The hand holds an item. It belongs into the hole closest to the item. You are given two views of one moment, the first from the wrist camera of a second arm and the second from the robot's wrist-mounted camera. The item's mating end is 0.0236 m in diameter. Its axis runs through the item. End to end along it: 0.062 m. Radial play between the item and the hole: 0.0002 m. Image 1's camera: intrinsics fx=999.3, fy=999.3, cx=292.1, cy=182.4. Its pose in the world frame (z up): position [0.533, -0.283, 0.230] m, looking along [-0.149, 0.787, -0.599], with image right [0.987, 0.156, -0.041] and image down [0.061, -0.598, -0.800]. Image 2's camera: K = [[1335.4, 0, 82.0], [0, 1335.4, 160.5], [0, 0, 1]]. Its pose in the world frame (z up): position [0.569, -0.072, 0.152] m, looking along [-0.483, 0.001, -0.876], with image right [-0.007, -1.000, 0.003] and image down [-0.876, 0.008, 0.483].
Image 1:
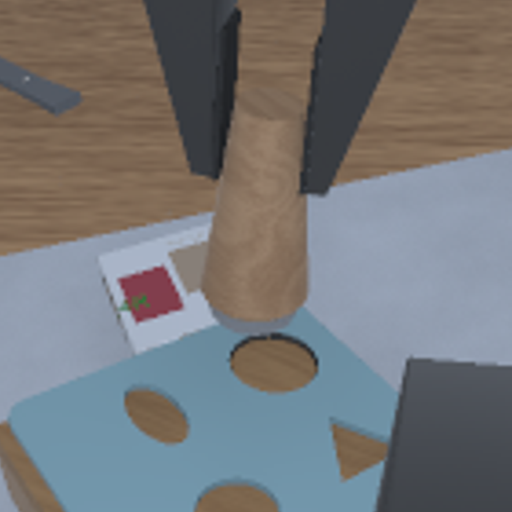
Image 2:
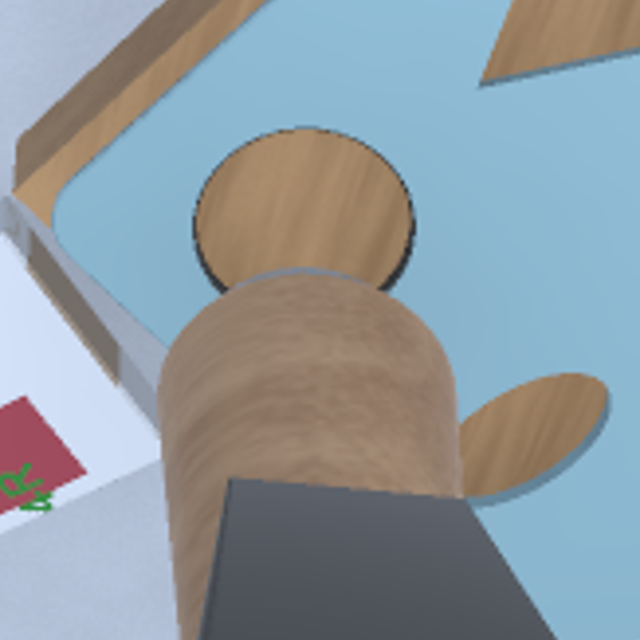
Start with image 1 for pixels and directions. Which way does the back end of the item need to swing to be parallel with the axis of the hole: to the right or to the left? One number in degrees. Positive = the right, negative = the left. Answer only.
0
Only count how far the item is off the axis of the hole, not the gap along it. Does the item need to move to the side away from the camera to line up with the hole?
No
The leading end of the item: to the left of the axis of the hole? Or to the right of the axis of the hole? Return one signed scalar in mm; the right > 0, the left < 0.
-7.1
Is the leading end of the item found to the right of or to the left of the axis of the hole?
Left
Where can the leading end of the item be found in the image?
(252, 308)
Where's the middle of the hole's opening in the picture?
(274, 361)
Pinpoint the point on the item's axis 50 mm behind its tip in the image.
(266, 146)
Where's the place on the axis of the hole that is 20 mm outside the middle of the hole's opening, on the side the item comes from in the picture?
(279, 304)
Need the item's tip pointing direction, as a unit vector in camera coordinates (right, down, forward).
[-0.09, 0.85, 0.52]
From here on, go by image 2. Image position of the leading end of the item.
(301, 365)
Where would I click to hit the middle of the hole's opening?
(303, 230)
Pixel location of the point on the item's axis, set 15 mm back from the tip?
(308, 450)
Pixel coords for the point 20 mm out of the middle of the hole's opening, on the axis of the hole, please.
(311, 318)
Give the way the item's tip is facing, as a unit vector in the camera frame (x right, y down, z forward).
[0.11, -0.38, 0.92]
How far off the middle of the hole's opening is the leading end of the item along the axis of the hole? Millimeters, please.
16.9 mm
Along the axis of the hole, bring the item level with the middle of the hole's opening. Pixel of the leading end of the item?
(295, 287)
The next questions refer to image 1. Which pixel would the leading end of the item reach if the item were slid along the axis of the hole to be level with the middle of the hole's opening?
(248, 356)
